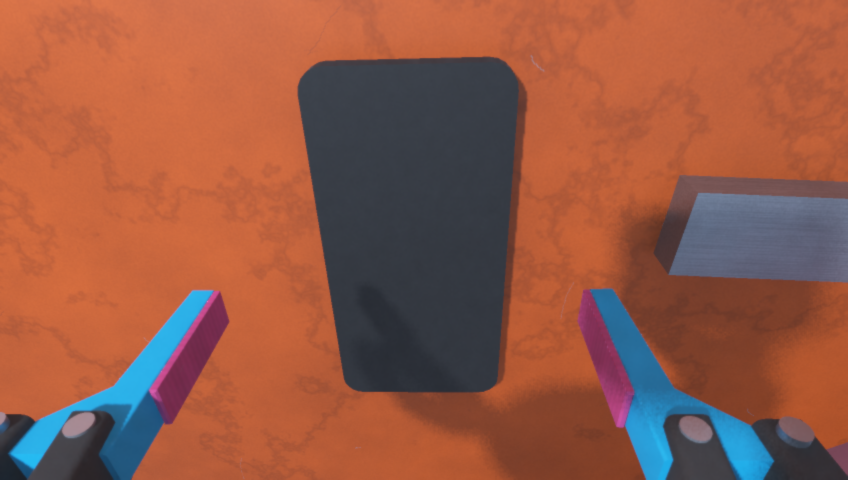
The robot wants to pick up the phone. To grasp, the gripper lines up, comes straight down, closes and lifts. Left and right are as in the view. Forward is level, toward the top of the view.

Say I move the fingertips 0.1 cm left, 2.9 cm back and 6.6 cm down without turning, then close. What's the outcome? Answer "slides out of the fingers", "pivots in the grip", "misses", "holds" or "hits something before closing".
holds
